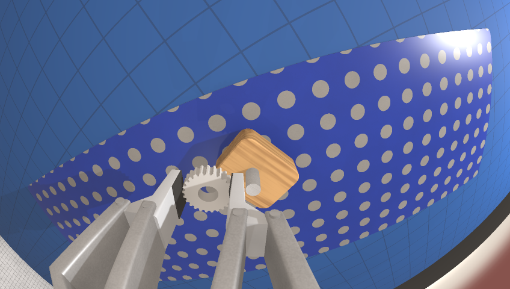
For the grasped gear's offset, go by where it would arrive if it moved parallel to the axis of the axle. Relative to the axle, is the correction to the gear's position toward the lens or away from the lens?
Away from the lens

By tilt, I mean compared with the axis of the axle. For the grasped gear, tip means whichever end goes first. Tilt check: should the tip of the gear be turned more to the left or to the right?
right

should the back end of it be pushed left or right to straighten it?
left

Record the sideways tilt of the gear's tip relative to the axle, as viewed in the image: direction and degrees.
Left, 5°

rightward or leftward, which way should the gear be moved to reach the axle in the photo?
rightward

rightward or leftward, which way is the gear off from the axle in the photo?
leftward

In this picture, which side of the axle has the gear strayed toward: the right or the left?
It has strayed toward the left.
